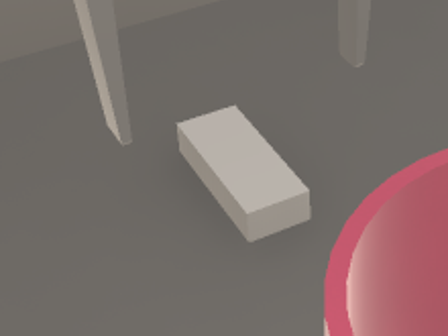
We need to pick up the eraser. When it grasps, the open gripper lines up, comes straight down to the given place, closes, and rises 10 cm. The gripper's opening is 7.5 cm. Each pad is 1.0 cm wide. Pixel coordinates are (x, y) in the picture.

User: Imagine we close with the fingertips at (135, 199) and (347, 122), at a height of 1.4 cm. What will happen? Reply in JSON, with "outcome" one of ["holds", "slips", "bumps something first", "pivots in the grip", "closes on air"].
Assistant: {"outcome": "closes on air"}
